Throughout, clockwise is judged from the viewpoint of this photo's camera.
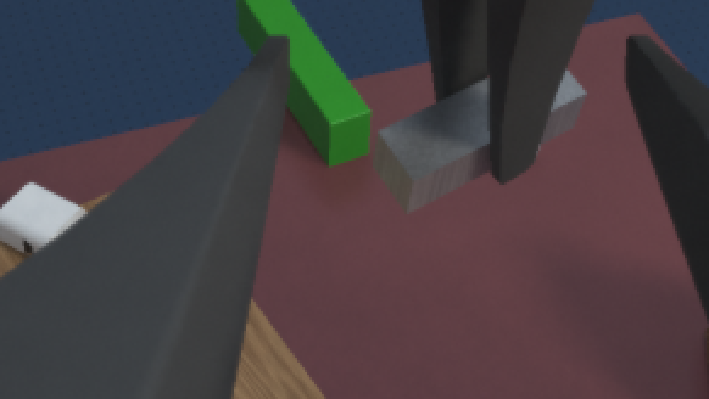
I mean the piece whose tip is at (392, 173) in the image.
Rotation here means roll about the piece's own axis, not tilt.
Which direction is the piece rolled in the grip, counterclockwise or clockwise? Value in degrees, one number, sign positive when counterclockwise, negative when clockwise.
-9

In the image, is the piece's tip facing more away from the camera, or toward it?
toward
